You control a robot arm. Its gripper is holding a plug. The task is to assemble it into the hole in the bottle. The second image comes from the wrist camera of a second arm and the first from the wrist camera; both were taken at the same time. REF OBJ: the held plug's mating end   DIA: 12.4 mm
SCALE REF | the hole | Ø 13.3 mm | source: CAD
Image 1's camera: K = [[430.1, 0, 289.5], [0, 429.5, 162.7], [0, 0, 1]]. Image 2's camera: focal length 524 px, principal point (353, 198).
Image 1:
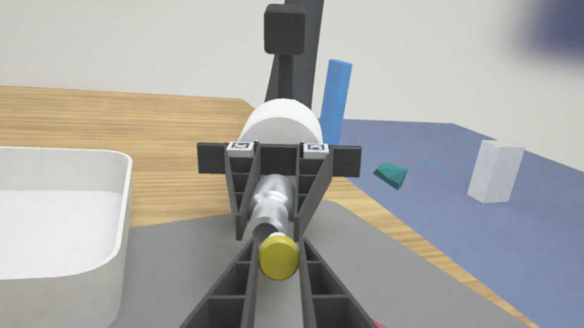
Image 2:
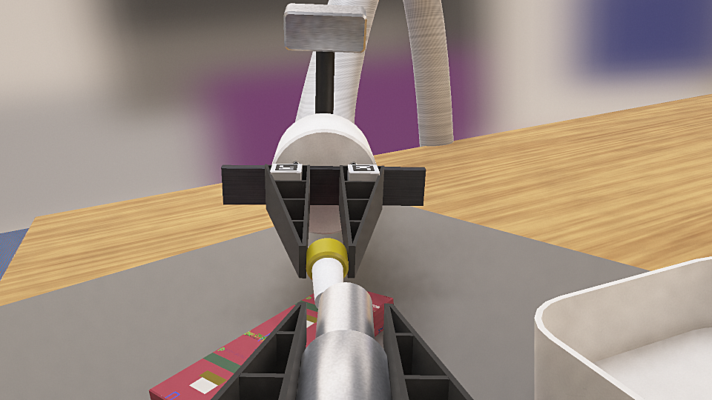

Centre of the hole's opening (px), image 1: (265, 235)
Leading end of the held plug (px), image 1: (277, 243)
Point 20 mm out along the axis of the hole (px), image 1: (261, 252)
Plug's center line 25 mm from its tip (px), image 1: (278, 257)
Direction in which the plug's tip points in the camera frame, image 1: [-0.05, -0.05, 1.00]
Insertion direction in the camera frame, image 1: [0.03, -0.21, 0.98]
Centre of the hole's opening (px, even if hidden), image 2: (345, 305)
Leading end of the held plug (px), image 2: (329, 301)
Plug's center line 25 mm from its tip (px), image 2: (327, 260)
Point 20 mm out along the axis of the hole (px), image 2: (345, 277)
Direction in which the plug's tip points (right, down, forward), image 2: [0.08, 0.52, -0.85]
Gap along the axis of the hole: 5.2 mm
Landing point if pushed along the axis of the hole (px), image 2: (328, 309)
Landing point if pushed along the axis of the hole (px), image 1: (278, 239)
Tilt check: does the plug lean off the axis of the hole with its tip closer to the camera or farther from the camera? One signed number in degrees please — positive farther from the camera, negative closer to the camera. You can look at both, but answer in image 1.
10
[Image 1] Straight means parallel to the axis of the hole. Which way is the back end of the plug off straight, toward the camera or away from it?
Toward the camera, by 10°.
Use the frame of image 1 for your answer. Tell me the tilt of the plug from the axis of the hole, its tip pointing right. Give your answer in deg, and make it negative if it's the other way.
-3
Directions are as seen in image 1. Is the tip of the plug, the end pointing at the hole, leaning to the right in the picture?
No
